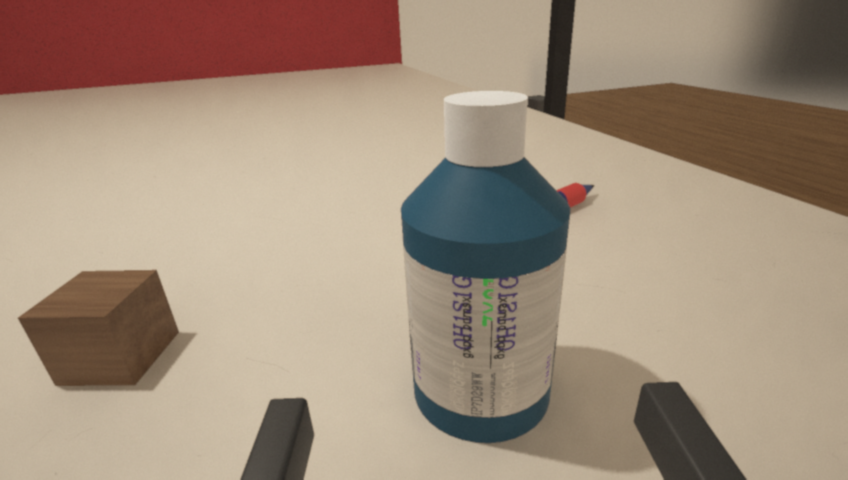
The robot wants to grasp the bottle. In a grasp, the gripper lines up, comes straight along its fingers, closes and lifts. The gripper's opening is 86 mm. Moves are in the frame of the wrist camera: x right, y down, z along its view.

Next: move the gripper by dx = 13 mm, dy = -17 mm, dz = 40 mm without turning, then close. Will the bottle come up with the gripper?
No

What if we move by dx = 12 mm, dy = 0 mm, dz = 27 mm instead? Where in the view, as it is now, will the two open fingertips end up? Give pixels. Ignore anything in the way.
(367, 384) and (632, 372)

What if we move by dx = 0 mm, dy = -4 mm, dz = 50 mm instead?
(344, 354) and (574, 344)
